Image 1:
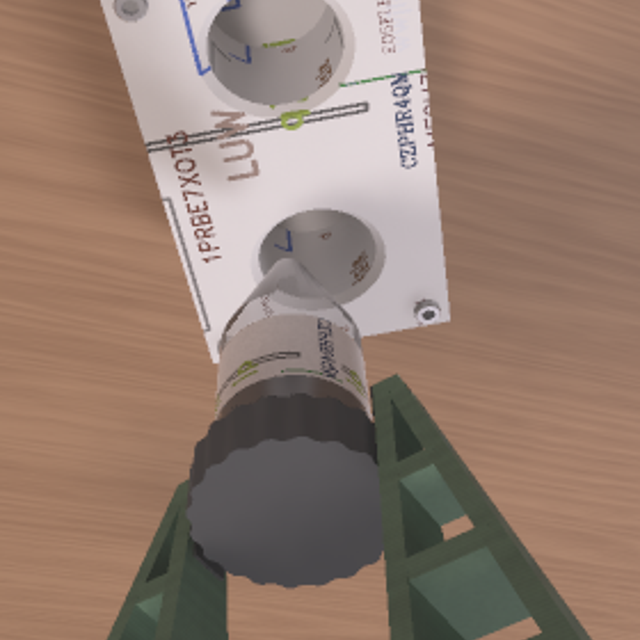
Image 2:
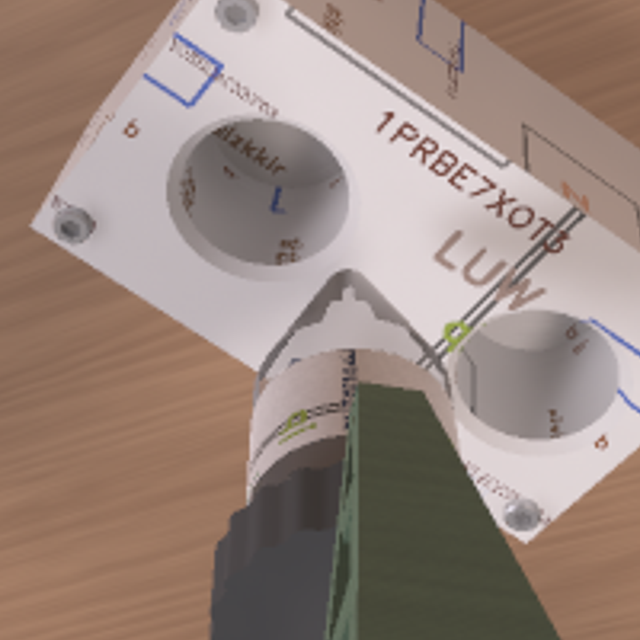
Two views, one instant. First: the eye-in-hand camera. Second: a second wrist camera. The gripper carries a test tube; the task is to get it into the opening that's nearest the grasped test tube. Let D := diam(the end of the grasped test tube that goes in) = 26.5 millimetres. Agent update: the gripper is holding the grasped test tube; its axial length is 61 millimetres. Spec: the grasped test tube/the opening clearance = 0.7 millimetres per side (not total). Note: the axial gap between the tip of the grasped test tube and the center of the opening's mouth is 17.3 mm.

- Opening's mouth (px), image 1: [318, 261]
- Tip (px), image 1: [288, 270]
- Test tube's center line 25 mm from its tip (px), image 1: [290, 352]
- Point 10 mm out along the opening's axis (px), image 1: [323, 291]
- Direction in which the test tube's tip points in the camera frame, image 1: [-0.01, -0.46, 0.89]
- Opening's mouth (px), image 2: [263, 200]
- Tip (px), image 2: [347, 287]
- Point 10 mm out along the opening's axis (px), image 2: [253, 234]
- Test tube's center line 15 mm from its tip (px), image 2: [350, 352]
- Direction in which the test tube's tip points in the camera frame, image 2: [-0.01, -0.46, 0.89]
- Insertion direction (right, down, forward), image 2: [0.10, -0.43, 0.90]
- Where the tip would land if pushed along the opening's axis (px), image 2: [358, 224]
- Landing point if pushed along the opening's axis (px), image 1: [282, 218]
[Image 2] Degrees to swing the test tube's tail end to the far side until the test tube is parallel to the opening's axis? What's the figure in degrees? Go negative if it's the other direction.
0
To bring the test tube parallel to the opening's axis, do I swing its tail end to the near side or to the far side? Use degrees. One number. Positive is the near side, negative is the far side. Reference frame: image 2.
0
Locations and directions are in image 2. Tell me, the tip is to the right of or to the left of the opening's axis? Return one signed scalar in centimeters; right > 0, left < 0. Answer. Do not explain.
1.59
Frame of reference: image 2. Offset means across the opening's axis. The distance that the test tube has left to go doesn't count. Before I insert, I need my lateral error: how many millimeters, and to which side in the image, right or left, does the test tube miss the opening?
15.9 mm, right
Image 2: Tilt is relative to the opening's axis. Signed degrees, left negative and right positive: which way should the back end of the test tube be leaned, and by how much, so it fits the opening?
-7°
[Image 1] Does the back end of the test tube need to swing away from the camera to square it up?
Yes
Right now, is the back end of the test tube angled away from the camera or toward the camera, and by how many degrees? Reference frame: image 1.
Toward the camera, 6 degrees
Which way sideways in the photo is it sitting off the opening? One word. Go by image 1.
left
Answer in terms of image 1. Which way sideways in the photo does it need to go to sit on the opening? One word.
right
